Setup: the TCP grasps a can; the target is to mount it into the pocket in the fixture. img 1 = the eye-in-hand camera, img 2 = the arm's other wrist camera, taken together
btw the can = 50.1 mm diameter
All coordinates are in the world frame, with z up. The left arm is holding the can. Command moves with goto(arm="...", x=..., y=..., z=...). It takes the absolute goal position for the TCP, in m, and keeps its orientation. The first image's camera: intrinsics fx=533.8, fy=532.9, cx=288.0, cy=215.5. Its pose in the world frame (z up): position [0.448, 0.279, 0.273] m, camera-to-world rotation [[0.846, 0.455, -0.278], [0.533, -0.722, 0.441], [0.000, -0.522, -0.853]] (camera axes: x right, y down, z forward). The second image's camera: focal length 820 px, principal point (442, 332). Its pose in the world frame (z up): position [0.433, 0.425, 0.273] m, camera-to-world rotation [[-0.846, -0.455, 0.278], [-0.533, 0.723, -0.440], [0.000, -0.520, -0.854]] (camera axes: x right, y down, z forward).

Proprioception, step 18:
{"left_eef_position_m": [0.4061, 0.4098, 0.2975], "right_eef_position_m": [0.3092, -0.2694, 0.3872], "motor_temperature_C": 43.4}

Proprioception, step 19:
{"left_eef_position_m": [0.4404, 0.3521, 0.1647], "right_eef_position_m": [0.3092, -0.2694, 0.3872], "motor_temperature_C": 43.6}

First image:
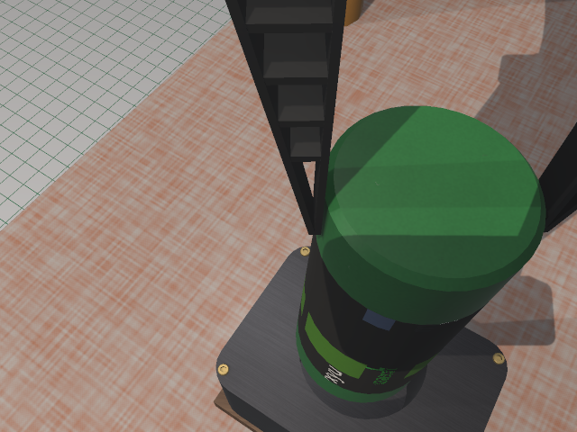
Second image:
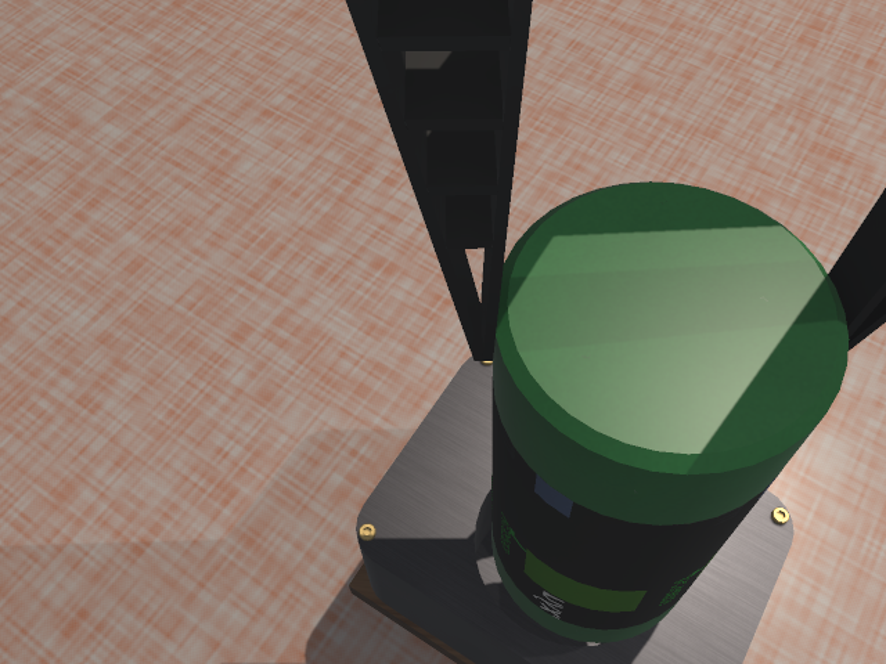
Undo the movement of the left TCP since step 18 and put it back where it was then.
goto(arm="left", x=0.4061, y=0.4098, z=0.2975)
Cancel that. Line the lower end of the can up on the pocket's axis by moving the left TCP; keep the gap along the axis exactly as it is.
goto(arm="left", x=0.4442, y=0.3515, z=0.1647)
